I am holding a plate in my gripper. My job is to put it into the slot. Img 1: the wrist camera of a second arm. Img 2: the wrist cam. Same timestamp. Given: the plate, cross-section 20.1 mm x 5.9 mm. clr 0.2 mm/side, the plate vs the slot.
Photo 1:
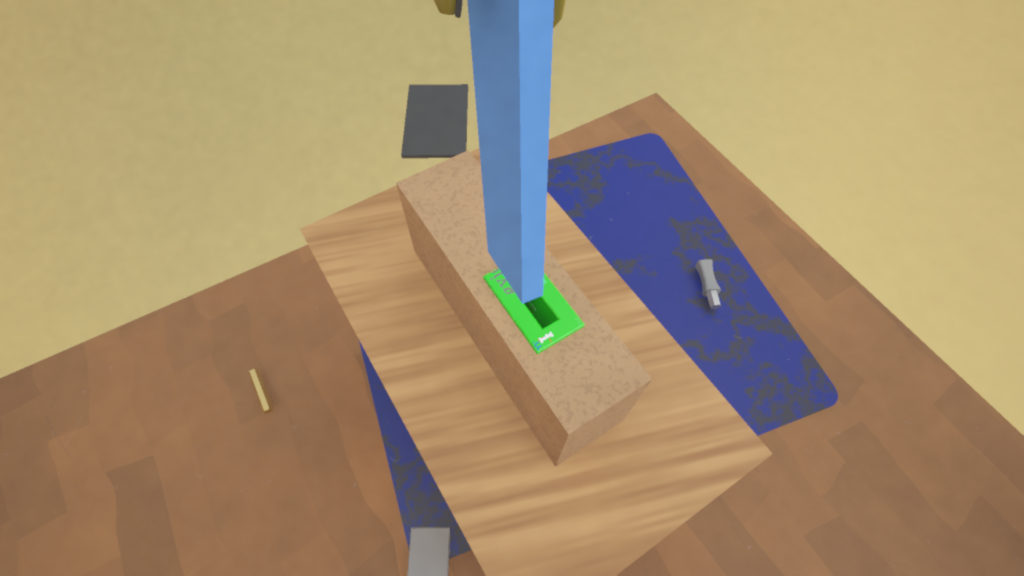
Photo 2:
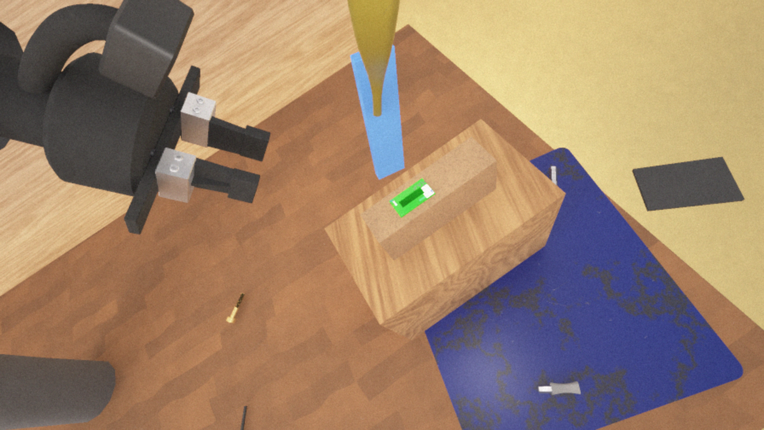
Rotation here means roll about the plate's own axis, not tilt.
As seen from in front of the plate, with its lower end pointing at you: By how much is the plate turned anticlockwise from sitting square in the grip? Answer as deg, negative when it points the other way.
-26

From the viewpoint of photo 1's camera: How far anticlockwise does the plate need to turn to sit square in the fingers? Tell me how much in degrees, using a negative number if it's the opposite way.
-26

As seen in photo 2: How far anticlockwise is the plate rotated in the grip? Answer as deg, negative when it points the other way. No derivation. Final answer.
26

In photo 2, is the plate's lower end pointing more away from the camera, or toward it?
away
